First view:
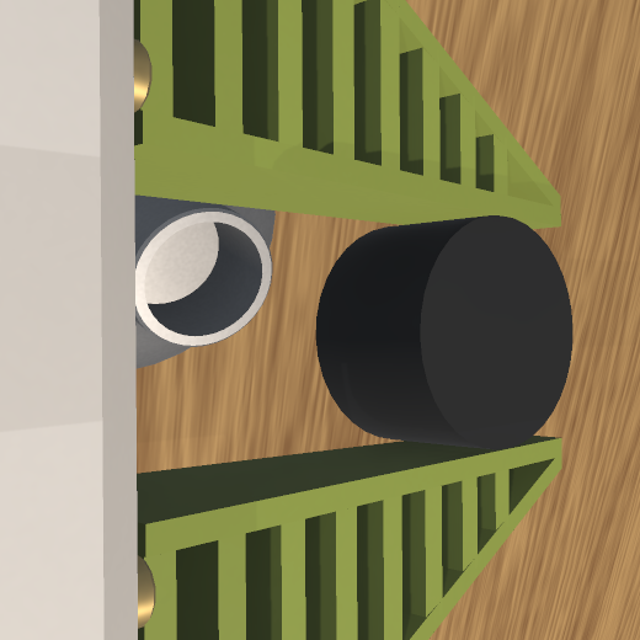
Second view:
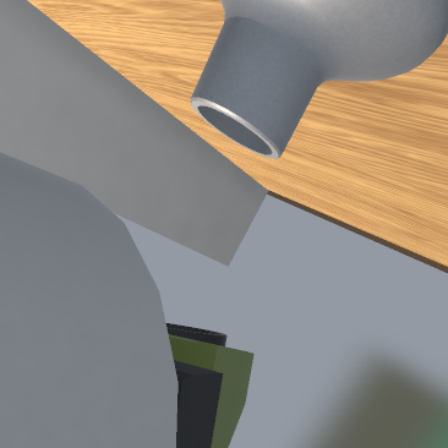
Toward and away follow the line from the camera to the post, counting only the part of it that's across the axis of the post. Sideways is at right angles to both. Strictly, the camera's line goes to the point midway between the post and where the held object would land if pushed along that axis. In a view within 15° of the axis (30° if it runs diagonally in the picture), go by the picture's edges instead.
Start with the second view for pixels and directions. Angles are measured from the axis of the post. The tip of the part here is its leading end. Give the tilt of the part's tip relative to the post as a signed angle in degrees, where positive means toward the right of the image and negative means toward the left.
-18°
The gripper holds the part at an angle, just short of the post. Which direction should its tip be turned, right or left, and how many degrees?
Right, 18 degrees
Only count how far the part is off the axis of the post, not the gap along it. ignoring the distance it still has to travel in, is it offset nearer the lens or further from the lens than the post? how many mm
nearer the lens, 5.4 mm
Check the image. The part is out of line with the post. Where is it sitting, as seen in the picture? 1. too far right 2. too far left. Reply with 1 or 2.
1
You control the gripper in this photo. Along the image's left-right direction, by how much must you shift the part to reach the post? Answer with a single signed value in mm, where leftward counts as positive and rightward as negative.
+8.2 mm
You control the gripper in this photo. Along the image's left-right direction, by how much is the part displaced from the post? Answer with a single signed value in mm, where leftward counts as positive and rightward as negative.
-8.2 mm
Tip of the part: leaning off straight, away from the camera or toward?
Away
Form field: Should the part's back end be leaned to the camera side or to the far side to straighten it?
The back end should be leaned 13° to the far side.
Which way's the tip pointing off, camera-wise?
Away from the camera.
